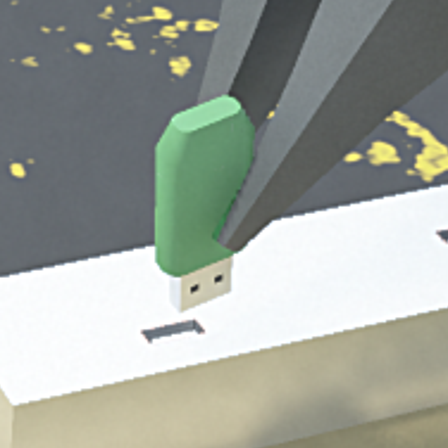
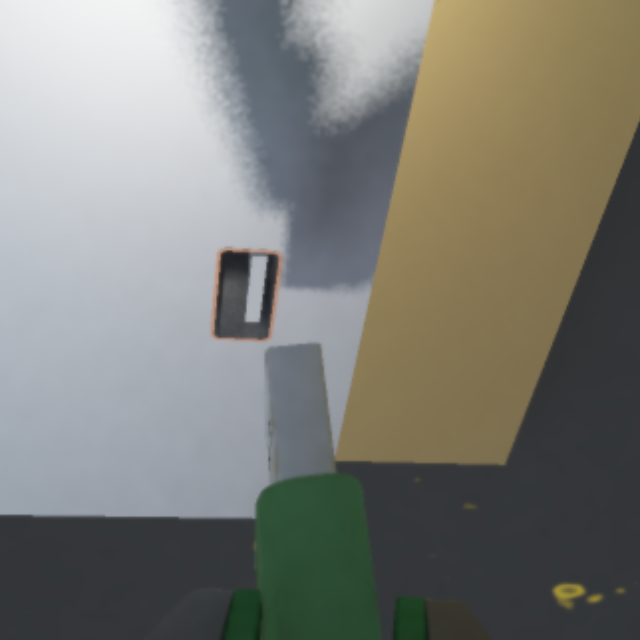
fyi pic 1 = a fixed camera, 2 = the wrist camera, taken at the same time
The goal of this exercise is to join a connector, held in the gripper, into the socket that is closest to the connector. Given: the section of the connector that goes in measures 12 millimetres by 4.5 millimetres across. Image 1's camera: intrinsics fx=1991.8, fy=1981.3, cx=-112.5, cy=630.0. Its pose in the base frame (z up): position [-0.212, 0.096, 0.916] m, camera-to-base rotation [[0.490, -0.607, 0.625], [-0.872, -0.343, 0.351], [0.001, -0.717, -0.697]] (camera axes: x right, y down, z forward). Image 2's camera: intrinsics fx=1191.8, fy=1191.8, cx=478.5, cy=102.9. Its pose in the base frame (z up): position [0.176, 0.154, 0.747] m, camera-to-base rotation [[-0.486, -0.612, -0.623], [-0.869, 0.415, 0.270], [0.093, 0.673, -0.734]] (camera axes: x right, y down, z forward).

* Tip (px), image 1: [200, 297]
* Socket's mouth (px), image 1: [173, 331]
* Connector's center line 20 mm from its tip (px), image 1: [202, 222]
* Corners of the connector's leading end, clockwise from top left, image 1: [168, 301], [220, 279], [232, 293], [179, 315]
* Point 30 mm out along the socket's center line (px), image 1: [188, 204]
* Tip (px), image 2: [290, 375]
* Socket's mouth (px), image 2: [245, 296]
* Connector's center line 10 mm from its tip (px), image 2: [302, 491]
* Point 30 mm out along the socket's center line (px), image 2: [225, 620]
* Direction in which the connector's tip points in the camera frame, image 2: [-0.19, -0.79, 0.59]
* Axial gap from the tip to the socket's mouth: 1.0 cm
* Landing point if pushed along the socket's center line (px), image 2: [293, 279]
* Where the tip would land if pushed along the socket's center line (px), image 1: [194, 340]
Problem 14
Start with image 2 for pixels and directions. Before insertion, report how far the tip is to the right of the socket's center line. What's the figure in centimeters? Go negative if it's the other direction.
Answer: +0.4
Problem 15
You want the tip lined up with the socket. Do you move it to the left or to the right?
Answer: Left
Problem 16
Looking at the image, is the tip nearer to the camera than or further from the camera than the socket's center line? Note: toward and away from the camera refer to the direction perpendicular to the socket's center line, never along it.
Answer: Nearer
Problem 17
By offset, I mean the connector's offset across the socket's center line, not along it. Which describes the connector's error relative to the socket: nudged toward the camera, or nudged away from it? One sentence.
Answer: It's nudged toward the camera.
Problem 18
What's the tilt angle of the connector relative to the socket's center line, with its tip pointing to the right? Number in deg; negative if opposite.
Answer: -7
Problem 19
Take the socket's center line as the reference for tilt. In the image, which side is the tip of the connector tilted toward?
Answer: Left
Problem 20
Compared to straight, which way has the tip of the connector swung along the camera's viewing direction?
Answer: Toward the camera
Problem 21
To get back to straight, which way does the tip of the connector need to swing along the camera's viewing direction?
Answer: Away from the camera
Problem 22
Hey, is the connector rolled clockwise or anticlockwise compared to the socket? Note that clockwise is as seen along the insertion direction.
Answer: Anticlockwise
